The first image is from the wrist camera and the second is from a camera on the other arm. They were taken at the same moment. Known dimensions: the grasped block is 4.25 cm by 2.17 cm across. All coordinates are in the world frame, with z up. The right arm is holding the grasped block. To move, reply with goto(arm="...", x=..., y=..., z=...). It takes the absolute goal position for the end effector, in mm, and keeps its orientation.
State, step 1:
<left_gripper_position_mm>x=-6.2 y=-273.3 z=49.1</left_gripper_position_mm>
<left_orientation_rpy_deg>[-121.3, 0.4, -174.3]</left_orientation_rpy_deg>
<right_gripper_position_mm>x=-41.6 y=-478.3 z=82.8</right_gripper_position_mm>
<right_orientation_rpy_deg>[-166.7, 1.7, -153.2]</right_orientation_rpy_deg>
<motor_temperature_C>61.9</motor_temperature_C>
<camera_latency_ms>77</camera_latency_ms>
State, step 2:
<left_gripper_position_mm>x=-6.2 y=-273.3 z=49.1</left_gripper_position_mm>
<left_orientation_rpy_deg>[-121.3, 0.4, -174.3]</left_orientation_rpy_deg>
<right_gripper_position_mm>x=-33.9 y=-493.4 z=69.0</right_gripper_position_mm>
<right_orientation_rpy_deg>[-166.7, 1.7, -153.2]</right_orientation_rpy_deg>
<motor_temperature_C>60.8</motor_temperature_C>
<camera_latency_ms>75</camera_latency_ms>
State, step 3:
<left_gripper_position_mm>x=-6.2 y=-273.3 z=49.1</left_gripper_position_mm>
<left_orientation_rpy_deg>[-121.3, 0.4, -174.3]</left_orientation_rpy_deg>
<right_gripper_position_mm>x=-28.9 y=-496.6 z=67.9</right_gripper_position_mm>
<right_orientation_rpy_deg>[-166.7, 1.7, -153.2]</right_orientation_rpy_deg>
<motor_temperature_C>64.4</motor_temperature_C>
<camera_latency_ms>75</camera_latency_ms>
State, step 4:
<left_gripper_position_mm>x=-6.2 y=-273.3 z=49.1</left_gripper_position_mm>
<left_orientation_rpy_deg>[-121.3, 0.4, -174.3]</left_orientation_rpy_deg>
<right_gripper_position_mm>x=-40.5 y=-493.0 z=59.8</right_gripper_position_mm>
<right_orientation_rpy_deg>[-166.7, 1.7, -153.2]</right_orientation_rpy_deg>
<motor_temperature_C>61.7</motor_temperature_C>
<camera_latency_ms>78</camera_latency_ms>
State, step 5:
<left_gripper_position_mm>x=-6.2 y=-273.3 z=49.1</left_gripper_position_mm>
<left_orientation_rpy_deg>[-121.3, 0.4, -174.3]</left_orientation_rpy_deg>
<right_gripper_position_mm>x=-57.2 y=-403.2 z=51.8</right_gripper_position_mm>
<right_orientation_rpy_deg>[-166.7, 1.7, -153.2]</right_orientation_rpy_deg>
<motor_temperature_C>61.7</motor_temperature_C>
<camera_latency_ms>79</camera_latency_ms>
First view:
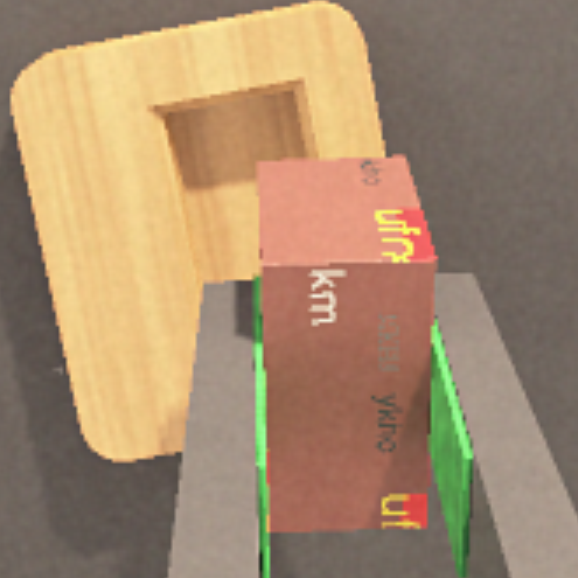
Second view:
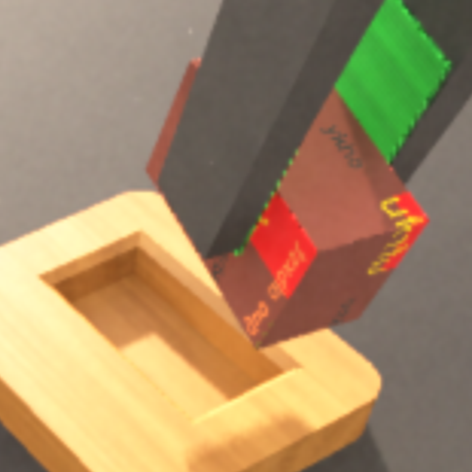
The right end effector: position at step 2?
x=-33.9 y=-493.4 z=69.0

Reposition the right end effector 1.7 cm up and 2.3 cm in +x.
goto(arm="right", x=-34.2, y=-403.2, z=68.8)
